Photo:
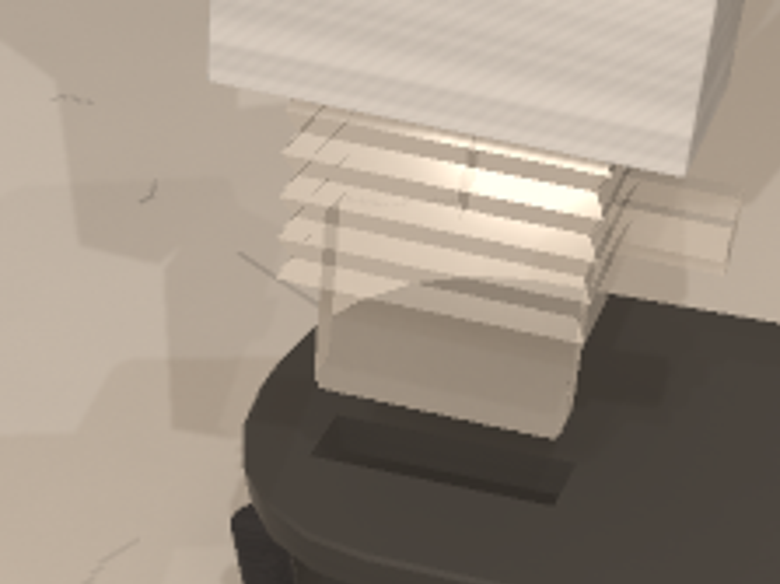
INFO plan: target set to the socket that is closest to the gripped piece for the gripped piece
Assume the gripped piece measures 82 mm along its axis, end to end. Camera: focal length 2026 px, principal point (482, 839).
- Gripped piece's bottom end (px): (442, 403)
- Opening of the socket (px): (441, 459)
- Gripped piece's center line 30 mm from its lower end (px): (483, 45)
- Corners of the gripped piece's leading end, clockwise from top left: (333, 368), (564, 418), (554, 439), (319, 388)
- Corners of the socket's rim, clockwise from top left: (336, 415), (576, 463), (553, 506), (309, 455)
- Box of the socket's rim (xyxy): [309, 415, 576, 506]
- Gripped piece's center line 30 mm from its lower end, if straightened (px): (409, 77)
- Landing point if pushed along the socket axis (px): (448, 471)

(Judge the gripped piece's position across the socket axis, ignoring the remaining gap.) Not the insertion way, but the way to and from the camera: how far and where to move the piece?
1.7 mm farther from the camera

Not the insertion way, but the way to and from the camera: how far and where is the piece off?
1.7 mm too close to the camera

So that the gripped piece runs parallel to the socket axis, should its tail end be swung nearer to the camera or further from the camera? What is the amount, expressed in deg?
Nearer, 11°

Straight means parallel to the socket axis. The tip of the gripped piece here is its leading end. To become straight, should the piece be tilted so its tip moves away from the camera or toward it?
It should be tilted so its tip moves away from the camera.

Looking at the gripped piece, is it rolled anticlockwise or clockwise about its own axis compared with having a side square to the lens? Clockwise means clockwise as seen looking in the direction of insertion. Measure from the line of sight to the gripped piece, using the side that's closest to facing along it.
Clockwise

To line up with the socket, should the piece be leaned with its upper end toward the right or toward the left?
Its upper end should be leaned toward the left.

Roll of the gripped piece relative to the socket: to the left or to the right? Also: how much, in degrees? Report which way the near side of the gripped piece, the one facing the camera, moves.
Right, 8°
